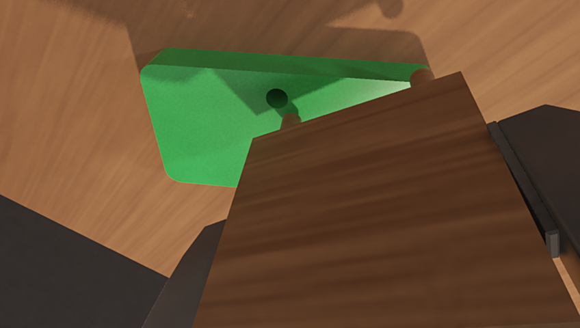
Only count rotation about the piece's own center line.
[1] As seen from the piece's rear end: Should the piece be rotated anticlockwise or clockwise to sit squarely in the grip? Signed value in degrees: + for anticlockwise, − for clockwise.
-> 5

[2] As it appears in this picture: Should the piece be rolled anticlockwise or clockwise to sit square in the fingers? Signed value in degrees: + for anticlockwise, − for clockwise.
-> 5

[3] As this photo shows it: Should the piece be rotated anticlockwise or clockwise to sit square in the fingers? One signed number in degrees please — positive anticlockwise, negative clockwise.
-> 5

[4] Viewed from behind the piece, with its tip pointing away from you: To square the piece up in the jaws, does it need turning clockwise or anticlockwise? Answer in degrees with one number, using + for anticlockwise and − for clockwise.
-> 5
